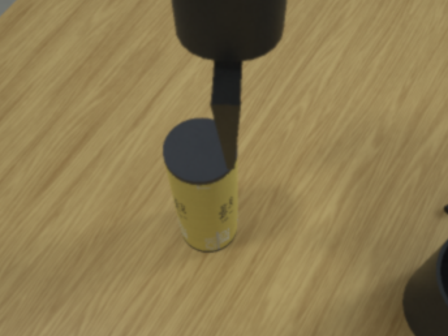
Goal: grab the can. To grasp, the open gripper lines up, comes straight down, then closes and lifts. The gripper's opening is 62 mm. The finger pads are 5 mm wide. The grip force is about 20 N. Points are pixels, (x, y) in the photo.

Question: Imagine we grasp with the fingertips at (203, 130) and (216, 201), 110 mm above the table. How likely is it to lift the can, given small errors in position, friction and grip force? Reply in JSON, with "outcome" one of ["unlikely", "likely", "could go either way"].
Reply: {"outcome": "likely"}
